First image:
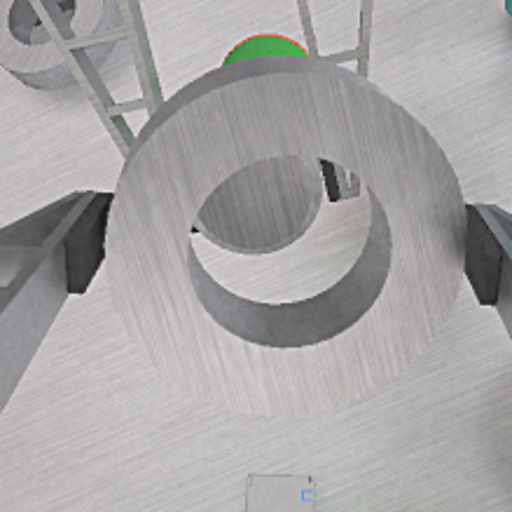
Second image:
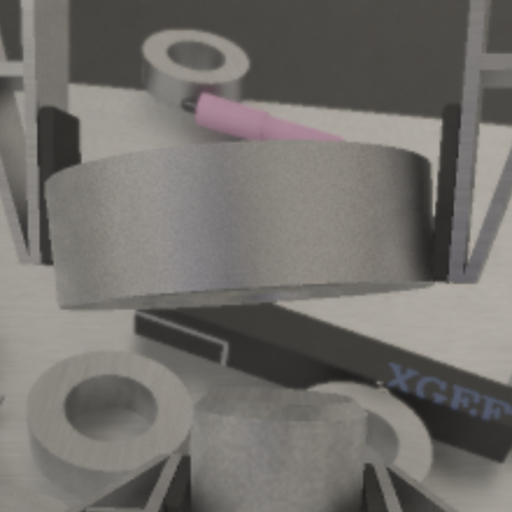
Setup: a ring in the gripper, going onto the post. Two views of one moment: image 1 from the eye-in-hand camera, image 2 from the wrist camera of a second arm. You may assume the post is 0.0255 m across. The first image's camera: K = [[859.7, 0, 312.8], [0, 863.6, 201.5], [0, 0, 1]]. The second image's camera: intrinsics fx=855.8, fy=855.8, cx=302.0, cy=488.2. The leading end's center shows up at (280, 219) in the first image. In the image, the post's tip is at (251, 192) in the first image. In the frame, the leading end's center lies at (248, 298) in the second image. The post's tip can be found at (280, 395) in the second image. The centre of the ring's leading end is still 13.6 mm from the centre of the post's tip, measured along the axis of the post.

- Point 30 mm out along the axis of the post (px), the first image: (241, 254)
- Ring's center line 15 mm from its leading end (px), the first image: (290, 252)
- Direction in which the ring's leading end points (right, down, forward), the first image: [-0.13, -0.31, 0.94]
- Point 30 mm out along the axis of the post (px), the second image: (290, 178)
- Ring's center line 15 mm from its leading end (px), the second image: (241, 189)
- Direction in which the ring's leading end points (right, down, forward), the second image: [0.06, 0.98, 0.19]
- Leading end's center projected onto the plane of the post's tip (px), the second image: (245, 392)
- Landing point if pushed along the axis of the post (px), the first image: (281, 194)
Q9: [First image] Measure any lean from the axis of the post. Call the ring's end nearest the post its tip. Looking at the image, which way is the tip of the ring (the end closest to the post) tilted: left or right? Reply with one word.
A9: left
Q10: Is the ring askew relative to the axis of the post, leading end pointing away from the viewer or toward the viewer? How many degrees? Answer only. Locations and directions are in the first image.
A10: Away, 0.8°
